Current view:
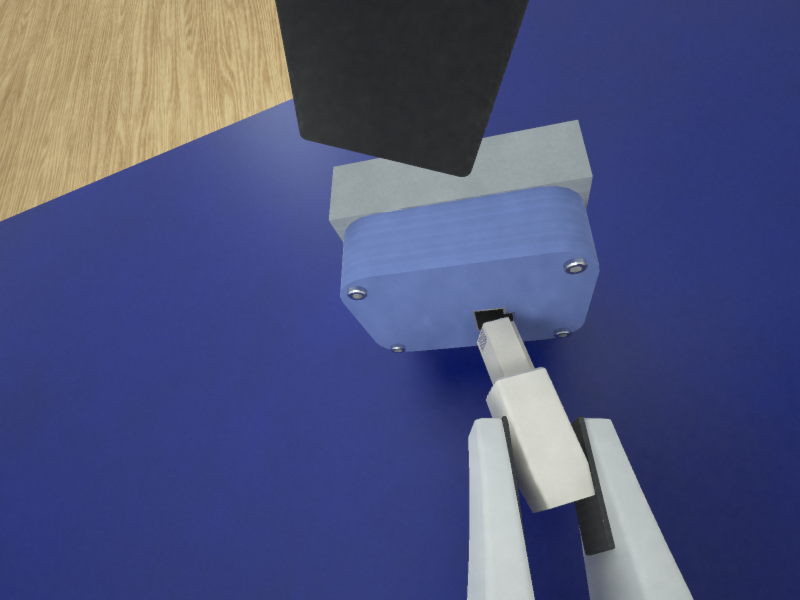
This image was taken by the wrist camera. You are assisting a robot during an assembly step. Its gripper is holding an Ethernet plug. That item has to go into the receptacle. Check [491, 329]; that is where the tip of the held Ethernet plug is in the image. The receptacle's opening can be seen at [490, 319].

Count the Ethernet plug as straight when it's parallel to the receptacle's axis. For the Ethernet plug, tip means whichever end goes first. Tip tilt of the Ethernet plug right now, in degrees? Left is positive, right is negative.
+15°
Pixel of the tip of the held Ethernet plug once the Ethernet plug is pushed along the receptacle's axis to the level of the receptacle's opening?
[490, 316]
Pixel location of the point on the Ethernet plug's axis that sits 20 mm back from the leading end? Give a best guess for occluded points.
[521, 402]
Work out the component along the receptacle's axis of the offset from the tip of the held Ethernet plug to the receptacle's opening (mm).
3.7
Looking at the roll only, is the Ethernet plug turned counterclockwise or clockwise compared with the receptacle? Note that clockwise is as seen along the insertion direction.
clockwise
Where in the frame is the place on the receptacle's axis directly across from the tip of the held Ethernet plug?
[491, 332]
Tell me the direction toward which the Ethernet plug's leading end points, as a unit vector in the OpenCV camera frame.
[-0.26, -0.84, 0.47]
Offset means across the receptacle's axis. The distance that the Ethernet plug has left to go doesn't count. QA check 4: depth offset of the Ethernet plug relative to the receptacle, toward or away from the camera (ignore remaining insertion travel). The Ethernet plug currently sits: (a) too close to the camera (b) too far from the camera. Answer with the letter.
a
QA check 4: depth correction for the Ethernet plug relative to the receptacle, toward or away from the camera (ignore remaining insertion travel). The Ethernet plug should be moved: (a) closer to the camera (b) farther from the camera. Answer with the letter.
b
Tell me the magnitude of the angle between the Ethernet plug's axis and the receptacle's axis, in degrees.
15
